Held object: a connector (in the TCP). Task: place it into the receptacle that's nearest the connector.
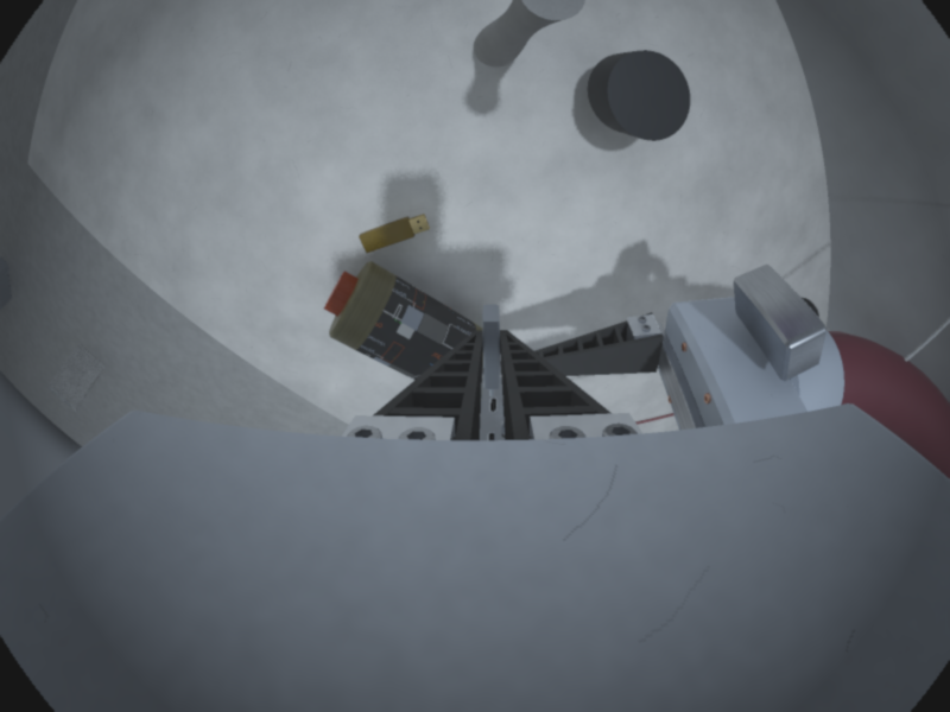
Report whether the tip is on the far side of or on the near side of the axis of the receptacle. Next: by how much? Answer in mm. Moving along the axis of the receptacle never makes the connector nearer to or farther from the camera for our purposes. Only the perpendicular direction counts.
1.0 mm to the near side
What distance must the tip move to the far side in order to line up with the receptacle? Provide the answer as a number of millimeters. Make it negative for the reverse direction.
1.0
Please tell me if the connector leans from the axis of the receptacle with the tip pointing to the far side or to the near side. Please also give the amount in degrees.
4 deg to the near side
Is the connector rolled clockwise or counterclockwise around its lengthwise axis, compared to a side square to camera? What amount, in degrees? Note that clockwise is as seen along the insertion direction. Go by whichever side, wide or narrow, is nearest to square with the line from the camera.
0 deg
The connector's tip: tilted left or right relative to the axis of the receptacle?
Left
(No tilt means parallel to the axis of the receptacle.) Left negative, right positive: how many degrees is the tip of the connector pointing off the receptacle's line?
-3°
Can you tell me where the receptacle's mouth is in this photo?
[493, 404]
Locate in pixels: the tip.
[491, 390]
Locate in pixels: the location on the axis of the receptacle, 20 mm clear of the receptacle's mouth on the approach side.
[491, 377]
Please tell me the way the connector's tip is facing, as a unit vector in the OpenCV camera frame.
[0.02, 0.78, 0.62]
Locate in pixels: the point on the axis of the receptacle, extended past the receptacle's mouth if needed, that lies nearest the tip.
[492, 389]
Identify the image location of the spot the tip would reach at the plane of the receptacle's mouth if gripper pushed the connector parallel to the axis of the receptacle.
[493, 406]
